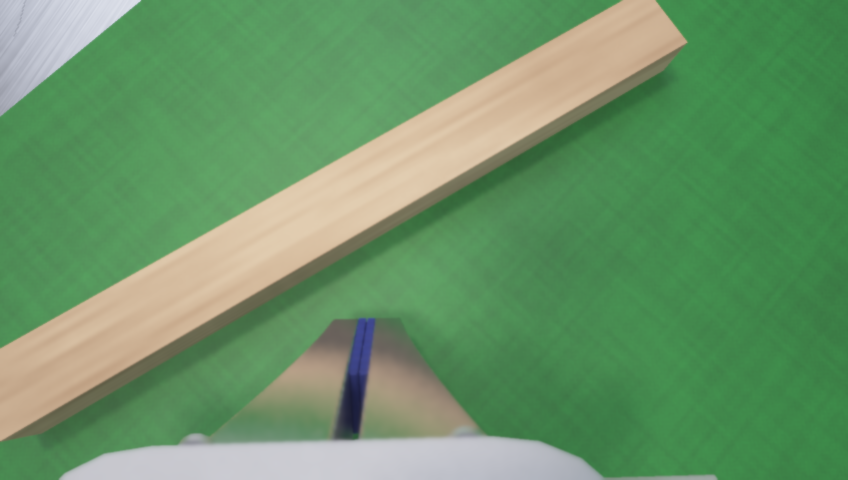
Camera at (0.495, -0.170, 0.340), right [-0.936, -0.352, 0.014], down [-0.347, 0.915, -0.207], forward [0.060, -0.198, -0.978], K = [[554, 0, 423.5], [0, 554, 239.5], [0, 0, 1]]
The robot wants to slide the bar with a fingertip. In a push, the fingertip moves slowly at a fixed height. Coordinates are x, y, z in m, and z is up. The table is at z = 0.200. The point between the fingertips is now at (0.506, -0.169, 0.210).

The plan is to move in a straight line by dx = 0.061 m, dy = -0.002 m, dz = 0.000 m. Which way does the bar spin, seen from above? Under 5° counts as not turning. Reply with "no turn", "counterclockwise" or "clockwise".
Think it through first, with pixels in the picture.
The push goes from (368, 344) to (132, 242).
In the picture, it goes mostly left.
The center of mass is at (356, 201).
The push's line passes below the center of mass.
Pushing left, below the center of mass, turns it clockwise.
Answer: clockwise

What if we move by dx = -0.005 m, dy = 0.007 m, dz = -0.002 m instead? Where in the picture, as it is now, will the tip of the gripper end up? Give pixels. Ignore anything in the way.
(379, 381)
